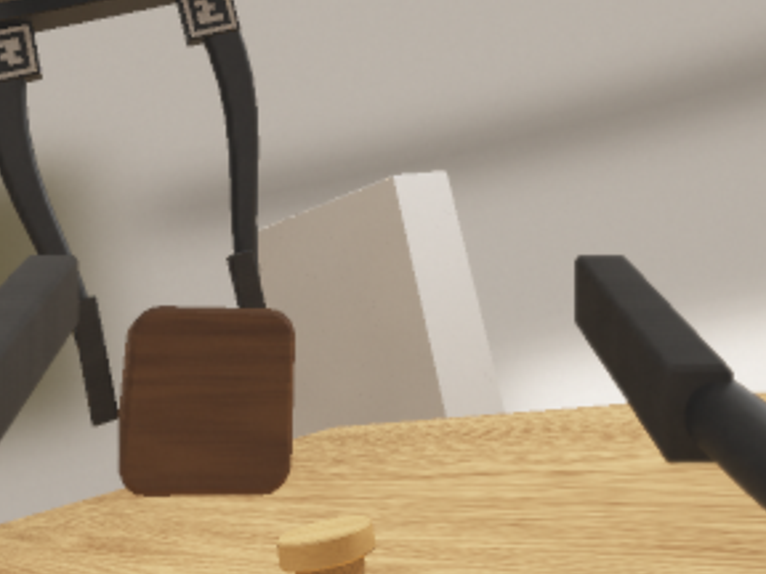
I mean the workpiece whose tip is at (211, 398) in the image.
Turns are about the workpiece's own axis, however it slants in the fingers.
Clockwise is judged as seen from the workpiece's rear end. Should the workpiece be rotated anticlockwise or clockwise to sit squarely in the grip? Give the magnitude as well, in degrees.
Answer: clockwise, 17.8 deg
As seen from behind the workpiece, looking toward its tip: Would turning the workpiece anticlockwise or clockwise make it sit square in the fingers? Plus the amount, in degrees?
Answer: clockwise, 17.8 deg
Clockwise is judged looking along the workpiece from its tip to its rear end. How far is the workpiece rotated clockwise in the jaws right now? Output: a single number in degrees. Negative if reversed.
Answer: 17.8
